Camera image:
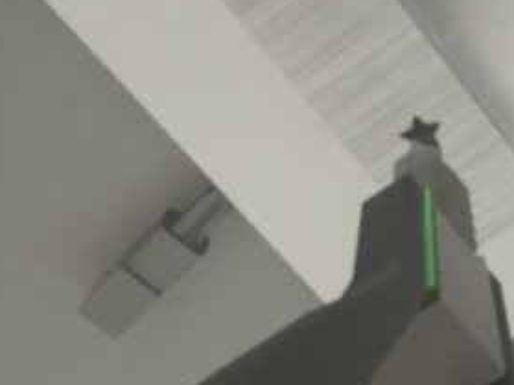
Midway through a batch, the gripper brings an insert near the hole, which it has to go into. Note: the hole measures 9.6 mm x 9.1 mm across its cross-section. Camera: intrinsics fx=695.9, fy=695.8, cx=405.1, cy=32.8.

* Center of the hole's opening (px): (421, 134)
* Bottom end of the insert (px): (420, 152)
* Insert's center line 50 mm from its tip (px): (425, 357)
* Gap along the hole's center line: 19 mm
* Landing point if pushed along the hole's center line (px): (419, 110)
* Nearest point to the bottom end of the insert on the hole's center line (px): (423, 180)
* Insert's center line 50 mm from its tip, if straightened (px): (425, 357)

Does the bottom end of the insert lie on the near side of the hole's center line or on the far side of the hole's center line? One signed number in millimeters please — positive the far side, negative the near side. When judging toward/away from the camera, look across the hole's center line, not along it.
-6
